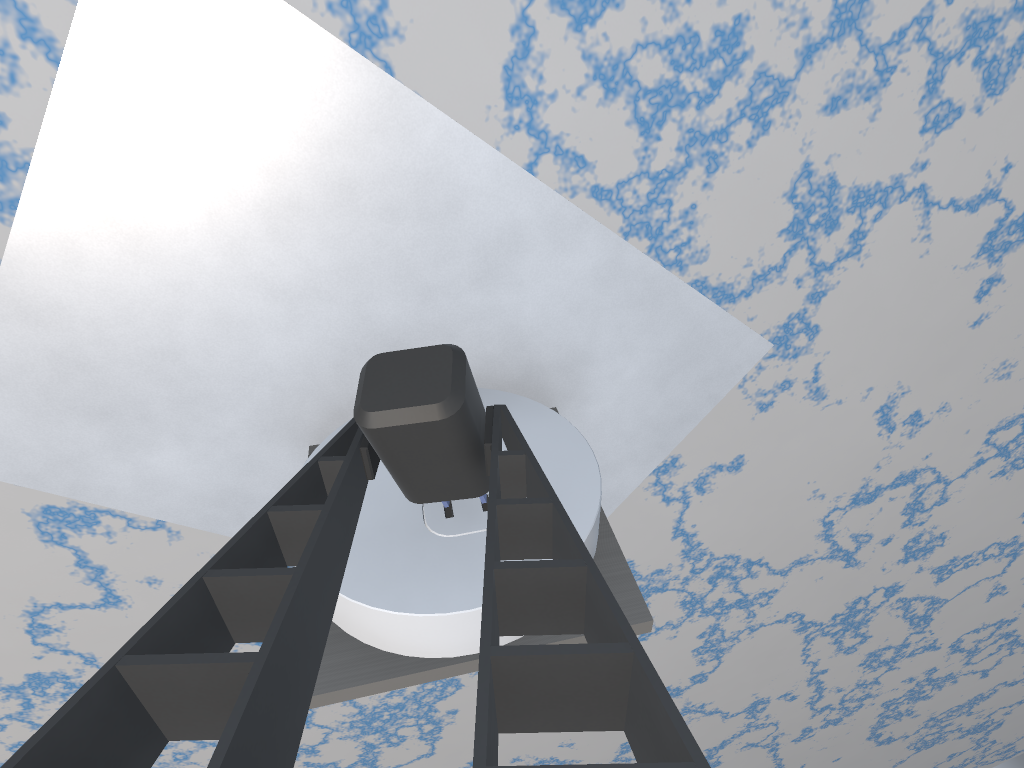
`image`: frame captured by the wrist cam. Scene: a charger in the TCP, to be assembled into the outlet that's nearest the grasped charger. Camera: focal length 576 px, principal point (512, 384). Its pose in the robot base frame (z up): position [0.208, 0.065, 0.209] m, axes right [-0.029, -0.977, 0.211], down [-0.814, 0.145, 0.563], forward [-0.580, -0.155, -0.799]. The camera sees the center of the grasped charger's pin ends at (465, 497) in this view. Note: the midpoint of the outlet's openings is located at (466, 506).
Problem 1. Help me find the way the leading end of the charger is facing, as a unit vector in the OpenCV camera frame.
[0.17, 0.62, 0.76]
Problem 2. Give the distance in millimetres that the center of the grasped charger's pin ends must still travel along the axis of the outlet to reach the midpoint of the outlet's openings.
3 mm
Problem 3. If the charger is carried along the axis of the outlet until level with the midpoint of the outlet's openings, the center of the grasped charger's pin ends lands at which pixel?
(466, 504)
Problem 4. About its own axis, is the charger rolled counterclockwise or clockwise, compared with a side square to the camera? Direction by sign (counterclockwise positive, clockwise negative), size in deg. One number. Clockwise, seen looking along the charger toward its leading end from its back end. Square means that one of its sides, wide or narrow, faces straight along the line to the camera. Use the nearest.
-24
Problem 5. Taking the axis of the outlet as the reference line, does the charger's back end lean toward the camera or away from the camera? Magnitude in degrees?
toward, 14 degrees
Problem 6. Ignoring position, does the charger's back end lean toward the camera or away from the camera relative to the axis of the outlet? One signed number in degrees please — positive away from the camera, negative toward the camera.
-14
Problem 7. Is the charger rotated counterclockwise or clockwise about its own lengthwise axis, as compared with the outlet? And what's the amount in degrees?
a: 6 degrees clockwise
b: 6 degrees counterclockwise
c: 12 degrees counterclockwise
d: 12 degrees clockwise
d
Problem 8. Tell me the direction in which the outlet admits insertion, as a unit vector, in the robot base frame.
[-1.00, 0.00, 0.00]
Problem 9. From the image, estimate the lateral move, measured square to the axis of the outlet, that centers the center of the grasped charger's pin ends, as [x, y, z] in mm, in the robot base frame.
[0.0, 0.0, 0.8]
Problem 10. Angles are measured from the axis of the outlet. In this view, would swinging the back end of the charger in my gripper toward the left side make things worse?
Yes
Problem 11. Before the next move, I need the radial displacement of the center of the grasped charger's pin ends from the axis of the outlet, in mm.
1 mm
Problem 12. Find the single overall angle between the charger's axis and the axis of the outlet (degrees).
17 degrees
